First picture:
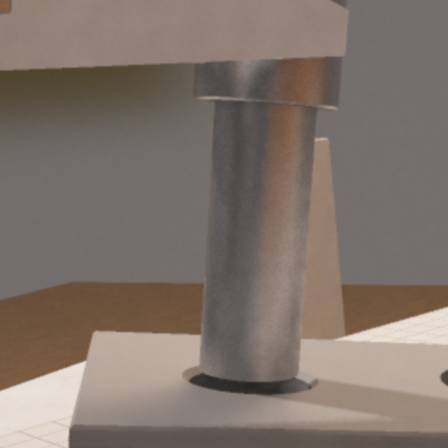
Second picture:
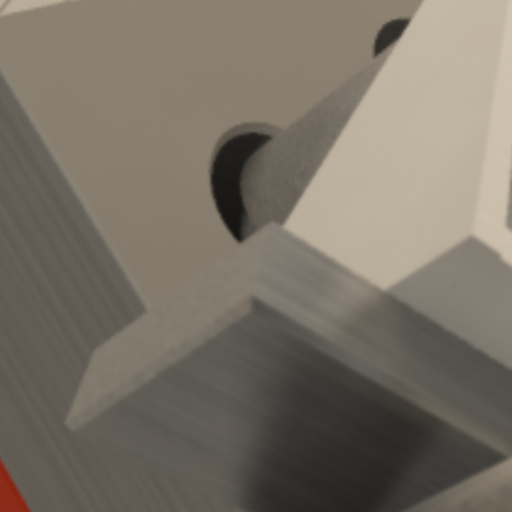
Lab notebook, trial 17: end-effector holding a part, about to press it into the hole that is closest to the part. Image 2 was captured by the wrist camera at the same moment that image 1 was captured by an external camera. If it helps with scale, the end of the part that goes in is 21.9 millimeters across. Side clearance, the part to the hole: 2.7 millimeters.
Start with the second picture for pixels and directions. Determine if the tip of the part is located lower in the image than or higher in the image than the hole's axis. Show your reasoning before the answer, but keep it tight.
Tip at (283, 205), hole at (278, 193)
Gap along the axis ≈ 0.2 mm
Pushed straight in, it lands at (283, 205)
Its miss has a component of 11.8 px toward the bottom of the picture
Scale that way ≈ 5.39 px/mm
Offset = 11.8 / 5.39 = 2.2 mm
Final answer: Lower
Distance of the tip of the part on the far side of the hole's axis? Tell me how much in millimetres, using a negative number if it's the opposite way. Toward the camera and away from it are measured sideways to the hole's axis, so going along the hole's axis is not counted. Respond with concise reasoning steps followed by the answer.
The second picture: tip at (283, 205), hole at (278, 193)
The first picture: tip at (248, 379), hole at (250, 377)
Let g be the gap along the axis, d the offset away from the second picture's camera, and s the offset downward in the second picture
s ≈ 2.2 mm
In the second picture it looks -0.5 mm out along the axis: 0.74 g + 0.67 d - 0.01 s = -0.5
In the first picture it looks -0.5 mm across the axis (right is positive): 0.98 d + 0.18 s = -0.5
Solving: g = 0.2 mm, d = -0.9 mm
Final answer: -0.9
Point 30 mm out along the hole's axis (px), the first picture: (259, 243)
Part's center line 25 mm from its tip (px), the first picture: (255, 266)
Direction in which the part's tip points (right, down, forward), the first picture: [-0.07, 0.99, 0.10]
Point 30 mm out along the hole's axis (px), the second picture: (387, 113)
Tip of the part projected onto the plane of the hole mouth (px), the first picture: (248, 379)
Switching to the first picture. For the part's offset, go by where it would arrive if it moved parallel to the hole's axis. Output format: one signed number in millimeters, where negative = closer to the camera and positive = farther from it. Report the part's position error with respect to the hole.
-2.3
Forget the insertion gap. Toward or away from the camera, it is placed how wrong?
Too much toward the camera
